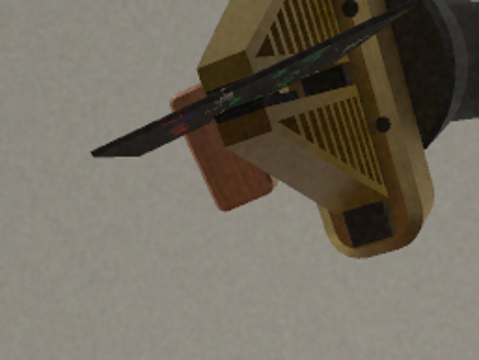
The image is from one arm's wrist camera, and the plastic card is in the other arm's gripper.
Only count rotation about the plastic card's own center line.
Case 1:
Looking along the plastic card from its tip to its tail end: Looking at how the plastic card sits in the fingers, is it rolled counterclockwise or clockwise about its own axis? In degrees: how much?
counterclockwise, 6 degrees
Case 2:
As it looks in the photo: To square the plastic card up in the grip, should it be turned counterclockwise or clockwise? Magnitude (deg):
clockwise, 6 degrees
